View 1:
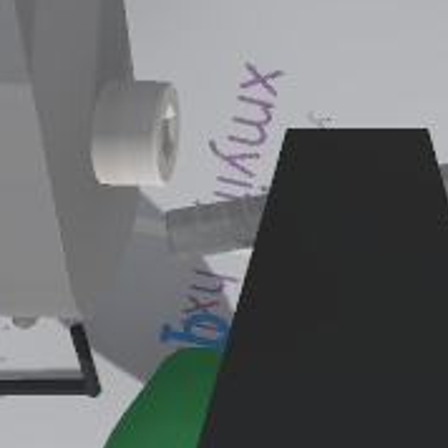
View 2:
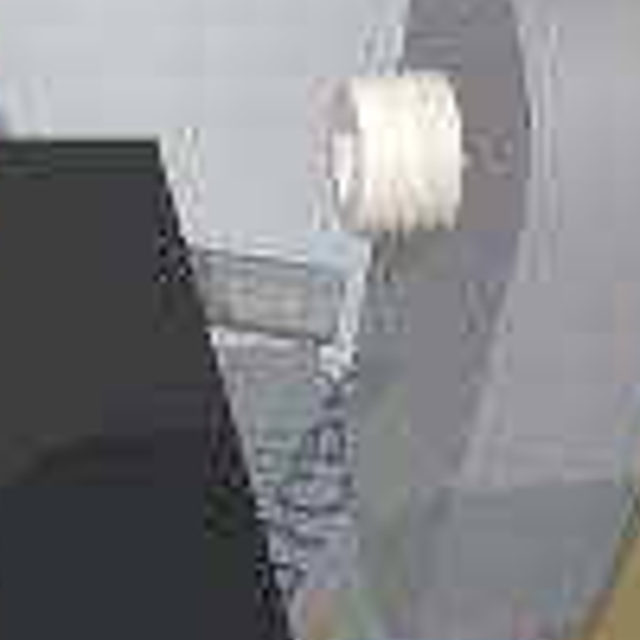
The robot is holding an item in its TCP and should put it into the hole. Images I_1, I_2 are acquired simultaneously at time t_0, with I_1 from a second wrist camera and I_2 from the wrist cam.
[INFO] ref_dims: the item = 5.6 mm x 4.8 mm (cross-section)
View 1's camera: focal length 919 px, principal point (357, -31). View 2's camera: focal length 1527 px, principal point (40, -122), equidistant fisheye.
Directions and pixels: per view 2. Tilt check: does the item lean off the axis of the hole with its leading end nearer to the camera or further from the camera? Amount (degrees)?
13° nearer

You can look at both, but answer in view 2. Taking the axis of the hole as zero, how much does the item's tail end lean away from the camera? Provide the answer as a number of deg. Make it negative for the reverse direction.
13

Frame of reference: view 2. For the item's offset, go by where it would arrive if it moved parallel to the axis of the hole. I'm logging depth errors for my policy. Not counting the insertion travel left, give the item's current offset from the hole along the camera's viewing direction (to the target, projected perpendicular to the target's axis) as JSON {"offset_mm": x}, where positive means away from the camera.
{"offset_mm": -13.5}

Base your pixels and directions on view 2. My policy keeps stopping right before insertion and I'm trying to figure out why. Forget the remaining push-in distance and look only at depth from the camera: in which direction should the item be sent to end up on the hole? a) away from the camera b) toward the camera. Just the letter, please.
a

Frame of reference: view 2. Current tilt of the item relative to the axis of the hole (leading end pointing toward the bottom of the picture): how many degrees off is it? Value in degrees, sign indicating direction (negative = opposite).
12

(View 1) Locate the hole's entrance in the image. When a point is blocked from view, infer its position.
(168, 133)

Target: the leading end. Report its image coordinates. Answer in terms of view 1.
(167, 236)

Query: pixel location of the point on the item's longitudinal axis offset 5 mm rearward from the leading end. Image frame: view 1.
(213, 228)

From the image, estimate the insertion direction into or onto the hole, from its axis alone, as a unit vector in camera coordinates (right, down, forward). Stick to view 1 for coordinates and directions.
[-1.00, -0.02, 0.04]

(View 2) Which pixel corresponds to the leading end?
(342, 308)

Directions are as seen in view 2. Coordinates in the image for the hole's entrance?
(343, 156)

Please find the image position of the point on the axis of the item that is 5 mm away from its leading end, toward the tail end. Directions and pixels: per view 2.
(270, 297)

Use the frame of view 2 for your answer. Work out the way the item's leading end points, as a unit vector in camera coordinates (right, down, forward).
[0.97, 0.13, -0.22]

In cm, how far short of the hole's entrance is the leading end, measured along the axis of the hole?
0.37 cm

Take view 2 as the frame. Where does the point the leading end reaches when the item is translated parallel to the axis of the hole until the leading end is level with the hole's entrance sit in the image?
(394, 305)

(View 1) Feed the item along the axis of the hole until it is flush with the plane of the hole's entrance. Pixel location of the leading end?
(133, 235)

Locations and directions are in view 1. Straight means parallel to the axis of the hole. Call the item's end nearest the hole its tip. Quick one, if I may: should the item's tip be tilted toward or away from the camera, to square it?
Away

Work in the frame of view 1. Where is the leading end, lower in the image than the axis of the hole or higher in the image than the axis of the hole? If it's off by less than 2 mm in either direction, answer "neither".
Lower

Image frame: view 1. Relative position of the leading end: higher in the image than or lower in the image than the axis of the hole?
Lower
